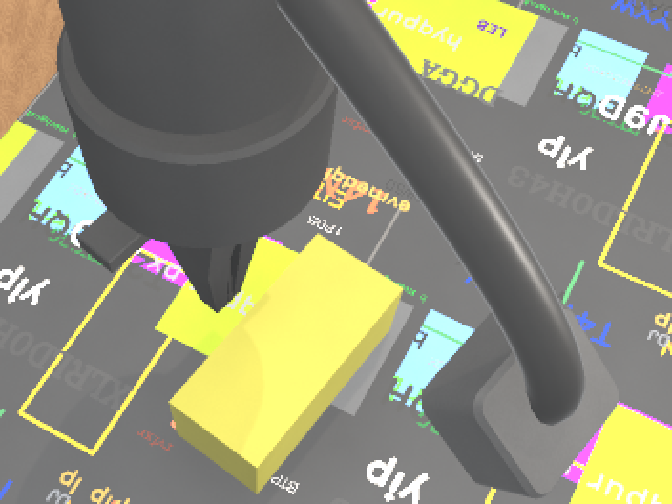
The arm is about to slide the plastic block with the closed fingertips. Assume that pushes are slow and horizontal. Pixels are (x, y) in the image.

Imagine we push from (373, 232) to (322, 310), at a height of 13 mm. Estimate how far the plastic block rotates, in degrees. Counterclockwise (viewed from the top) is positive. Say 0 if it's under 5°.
0

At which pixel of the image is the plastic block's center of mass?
(287, 363)

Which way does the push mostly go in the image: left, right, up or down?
down
